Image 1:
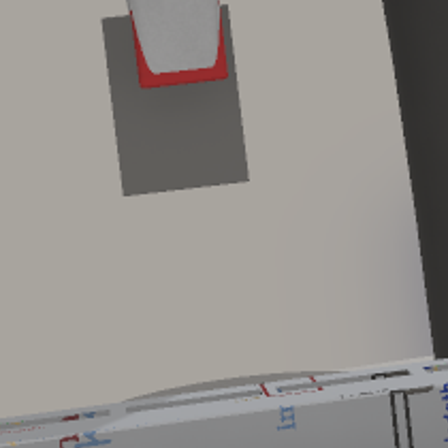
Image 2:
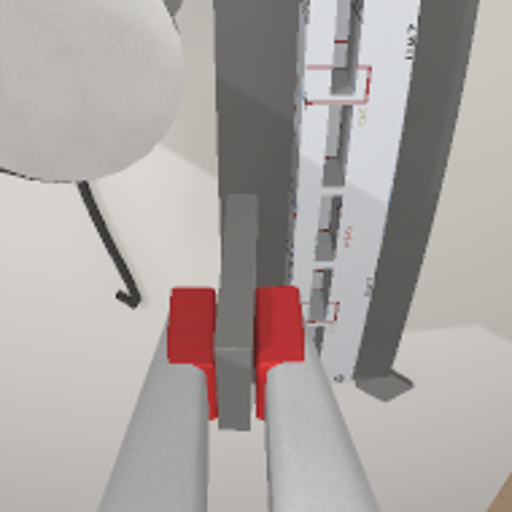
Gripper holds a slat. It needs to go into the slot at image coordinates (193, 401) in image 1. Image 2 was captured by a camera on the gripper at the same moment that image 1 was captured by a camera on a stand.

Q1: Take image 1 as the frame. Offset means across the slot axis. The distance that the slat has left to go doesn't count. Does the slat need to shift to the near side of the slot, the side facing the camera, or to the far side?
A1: near
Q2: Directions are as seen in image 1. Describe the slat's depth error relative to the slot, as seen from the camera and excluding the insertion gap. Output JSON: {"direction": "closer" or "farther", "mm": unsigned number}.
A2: {"direction": "farther", "mm": 27}
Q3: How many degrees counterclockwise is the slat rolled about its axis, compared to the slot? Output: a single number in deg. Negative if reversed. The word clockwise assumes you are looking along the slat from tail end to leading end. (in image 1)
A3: 0
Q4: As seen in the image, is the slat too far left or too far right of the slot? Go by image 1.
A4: Too far right
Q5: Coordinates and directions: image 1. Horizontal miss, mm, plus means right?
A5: 4 mm
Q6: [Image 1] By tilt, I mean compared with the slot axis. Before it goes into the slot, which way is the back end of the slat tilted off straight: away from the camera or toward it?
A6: The back end is tilted 3° away from the camera.
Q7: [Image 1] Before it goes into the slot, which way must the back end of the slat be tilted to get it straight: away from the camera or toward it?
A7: The back end must be tilted 3° toward the camera.
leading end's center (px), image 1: [185, 189]
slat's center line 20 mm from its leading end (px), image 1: [174, 96]
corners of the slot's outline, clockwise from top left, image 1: [125, 407], [259, 389], [263, 394], [126, 413]
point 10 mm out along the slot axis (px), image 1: [187, 352]
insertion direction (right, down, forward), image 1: [0.12, 0.99, 0.10]
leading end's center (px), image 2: [242, 242]
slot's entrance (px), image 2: [337, 148]
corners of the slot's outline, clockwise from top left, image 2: [329, 105], [353, 105], [344, 187], [321, 187]
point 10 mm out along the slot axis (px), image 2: [342, 170]
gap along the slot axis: 41 mm
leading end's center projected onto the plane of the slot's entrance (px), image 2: [240, 134]
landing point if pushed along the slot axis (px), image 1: [208, 376]
